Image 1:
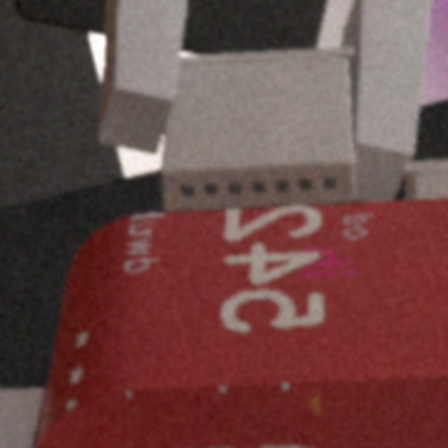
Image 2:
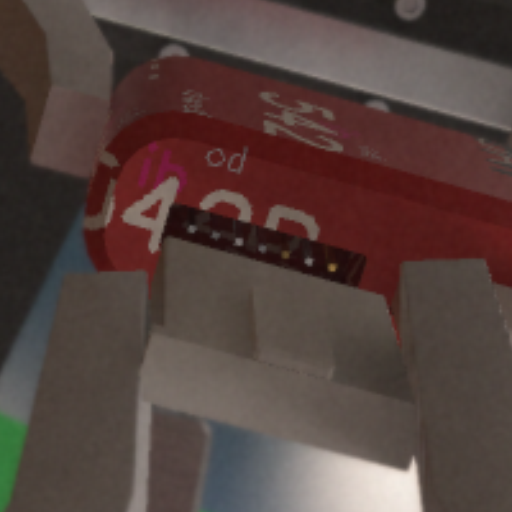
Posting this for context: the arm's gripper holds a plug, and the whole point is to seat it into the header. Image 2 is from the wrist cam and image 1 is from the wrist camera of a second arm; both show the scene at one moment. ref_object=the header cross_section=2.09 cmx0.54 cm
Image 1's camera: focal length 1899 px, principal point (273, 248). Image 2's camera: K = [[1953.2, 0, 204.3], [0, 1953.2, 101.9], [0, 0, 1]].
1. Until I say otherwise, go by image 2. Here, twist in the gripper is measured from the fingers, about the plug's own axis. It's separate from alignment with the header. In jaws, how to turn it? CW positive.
-19°
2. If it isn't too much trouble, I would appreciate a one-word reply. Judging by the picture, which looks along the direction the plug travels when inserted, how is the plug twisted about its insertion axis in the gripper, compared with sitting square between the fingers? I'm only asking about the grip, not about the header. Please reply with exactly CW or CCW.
CW
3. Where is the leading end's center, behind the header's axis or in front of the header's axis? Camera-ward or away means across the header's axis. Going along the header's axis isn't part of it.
In front
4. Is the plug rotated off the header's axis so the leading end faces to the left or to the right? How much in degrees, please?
0°
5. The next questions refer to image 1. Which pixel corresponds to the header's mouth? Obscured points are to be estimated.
(268, 280)
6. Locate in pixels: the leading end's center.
(258, 187)
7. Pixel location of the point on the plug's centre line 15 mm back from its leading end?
(259, 120)
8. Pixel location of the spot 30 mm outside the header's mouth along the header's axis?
(271, 126)
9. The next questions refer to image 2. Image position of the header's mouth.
(262, 252)
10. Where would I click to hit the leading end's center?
(268, 290)
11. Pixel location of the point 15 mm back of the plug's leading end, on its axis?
(275, 349)
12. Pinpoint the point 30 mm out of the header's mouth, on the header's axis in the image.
(275, 358)
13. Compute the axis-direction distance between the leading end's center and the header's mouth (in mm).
24
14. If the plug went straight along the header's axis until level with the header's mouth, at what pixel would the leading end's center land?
(259, 214)
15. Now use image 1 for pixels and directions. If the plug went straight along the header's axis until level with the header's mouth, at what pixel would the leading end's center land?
(254, 314)
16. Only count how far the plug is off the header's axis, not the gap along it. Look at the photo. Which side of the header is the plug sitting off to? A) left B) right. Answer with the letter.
A
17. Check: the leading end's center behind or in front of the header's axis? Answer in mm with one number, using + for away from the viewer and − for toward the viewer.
+4
